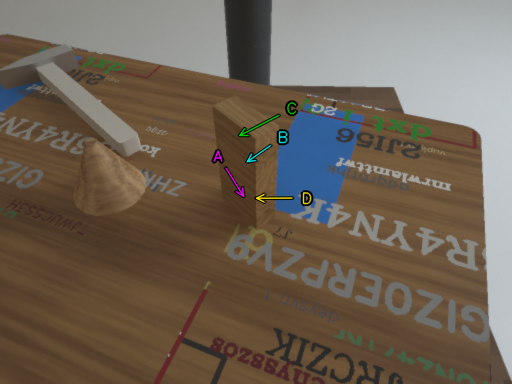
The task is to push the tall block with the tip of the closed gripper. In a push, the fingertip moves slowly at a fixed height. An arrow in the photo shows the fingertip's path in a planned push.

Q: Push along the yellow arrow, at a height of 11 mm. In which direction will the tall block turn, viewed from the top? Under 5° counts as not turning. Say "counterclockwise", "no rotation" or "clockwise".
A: clockwise
